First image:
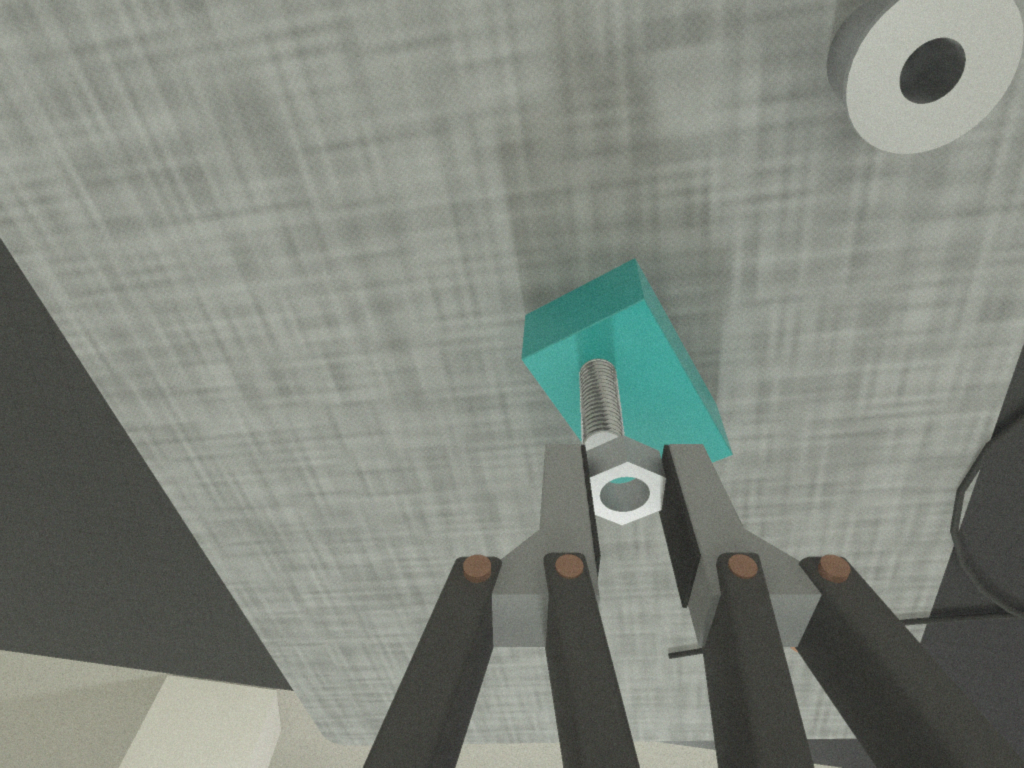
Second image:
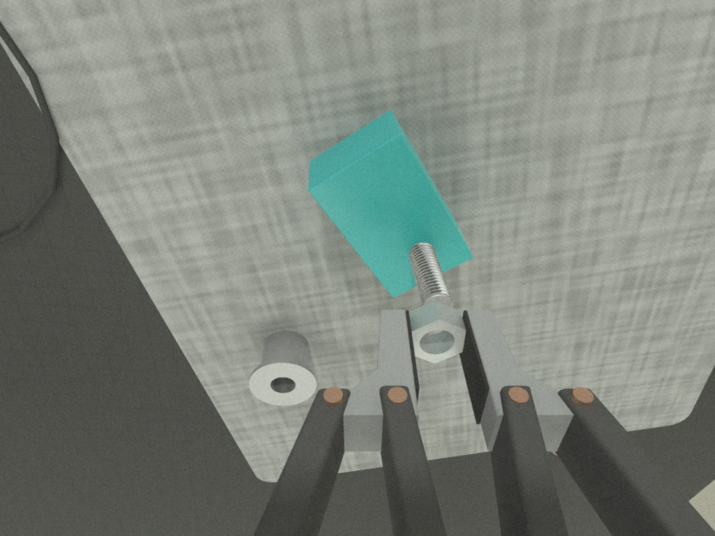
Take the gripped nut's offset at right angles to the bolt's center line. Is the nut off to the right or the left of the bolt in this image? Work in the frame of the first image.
The right

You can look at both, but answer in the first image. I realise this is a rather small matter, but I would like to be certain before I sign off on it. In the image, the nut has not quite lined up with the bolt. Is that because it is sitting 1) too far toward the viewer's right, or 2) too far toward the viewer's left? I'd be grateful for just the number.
1

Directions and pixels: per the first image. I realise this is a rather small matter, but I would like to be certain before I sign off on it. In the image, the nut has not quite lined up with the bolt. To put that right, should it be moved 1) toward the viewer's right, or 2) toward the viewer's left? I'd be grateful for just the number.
2

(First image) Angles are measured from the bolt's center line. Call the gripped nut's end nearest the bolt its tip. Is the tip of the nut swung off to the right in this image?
No.
